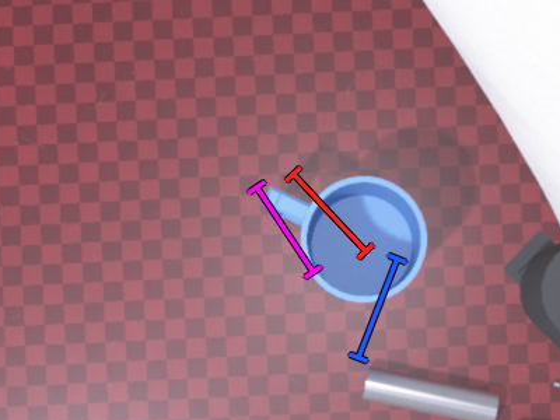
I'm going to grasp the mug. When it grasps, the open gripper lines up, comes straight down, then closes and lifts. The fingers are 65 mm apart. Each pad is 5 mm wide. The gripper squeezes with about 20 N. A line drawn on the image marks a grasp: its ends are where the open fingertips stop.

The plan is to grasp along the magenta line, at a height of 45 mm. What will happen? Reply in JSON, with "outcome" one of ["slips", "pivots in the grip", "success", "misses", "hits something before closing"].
{"outcome": "hits something before closing"}
